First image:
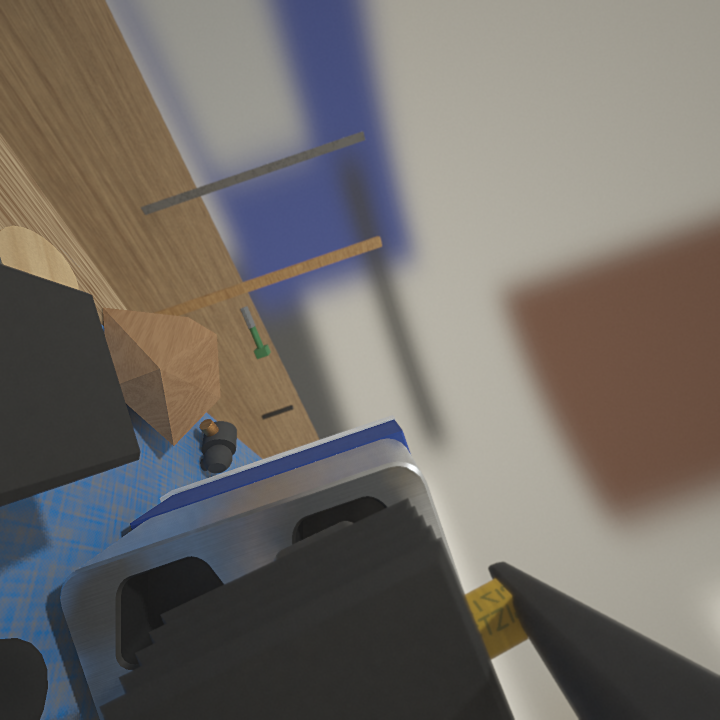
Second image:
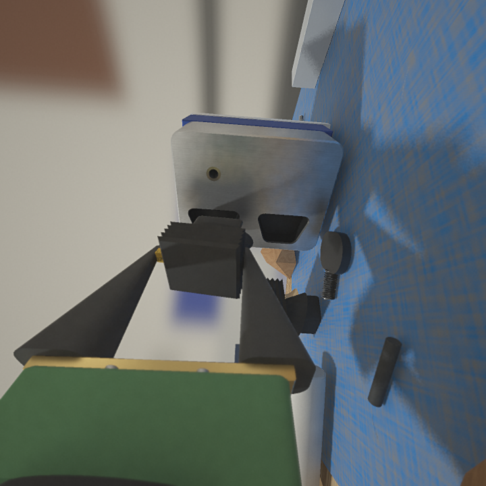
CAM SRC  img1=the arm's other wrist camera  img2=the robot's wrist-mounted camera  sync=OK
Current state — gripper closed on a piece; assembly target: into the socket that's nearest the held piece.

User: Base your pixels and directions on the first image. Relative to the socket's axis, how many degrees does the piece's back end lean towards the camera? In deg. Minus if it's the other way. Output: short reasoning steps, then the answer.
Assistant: If it were straight, the piece would be seen about 30° from end-on
It's seen about 27° from end-on
Its back end leans 30 - 27 = 3° closer to the camera, so its leading end points farther from the camera
So: 3
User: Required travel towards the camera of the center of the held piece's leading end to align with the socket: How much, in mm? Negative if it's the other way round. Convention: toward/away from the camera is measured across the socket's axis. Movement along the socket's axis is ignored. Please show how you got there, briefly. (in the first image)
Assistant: The first image: leading end at x=326, y=569, socket at x=348, y=549
The second image: leading end at x=220, y=229, socket at x=213, y=224
Let g be the gap along the axis, d the offset away from the first image's camera, and s the offset to the right in the first image
s ≈ -5.9 mm
In the first image it looks 5.4 mm out along the axis: 0.46 g + 0.89 d + 0.05 s = 5.4
In the second image it looks 2.0 mm out along the axis: 0.51 g - 0.84 d - 0.18 s = 2.0
Solving: g = 6.7 mm, d = 2.9 mm
So: 2.9
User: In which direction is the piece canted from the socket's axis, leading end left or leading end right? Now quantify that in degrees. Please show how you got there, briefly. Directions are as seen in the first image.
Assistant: Leading end at x=326, y=569
30 mm back along its center line: x=332, y=646
If it were straight, that would be at x=313, y=653
The difference has a component of 18.6 px right
At about 4.89 px/mm, that's 18.6 / 4.89 = 3.8 mm
Its back end leans asin(3.8 / 30) = 7° that way, so its leading end points left
So: left, 7°
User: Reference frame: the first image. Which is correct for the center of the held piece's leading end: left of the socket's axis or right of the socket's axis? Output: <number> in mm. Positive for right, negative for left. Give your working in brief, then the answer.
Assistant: Leading end at x=326, y=569, socket at x=348, y=549
Gap along the axis ≈ 6.6 mm
Pushed straight in, it lands at x=328, y=557
Its miss has a component of 19.0 px left
Scale that way ≈ 3.23 px/mm
Offset = 19.0 / 3.23 = 5.9 mm
So: -5.9
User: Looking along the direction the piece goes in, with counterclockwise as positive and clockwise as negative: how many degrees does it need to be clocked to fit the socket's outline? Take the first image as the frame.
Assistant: -3°
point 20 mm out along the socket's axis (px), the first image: x=346, y=590
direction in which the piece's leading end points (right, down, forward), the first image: [-0.13, 0.04, 0.99]
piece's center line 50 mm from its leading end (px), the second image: x=202, y=267
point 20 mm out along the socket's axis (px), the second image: x=210, y=237
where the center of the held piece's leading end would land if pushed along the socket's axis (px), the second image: x=221, y=225
